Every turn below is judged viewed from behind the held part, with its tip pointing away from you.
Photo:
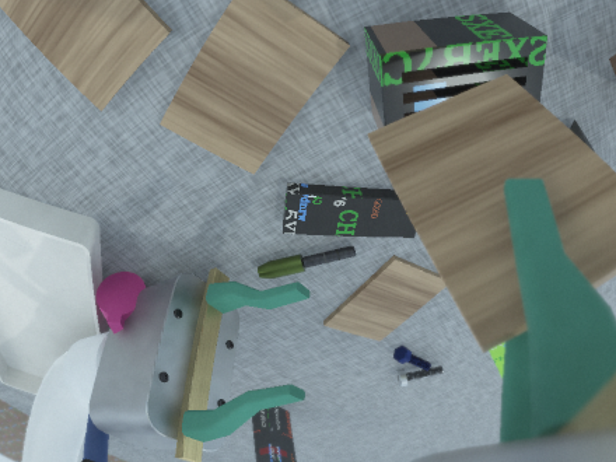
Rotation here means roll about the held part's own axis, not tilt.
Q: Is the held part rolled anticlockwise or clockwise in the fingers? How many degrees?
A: Anticlockwise, 13°
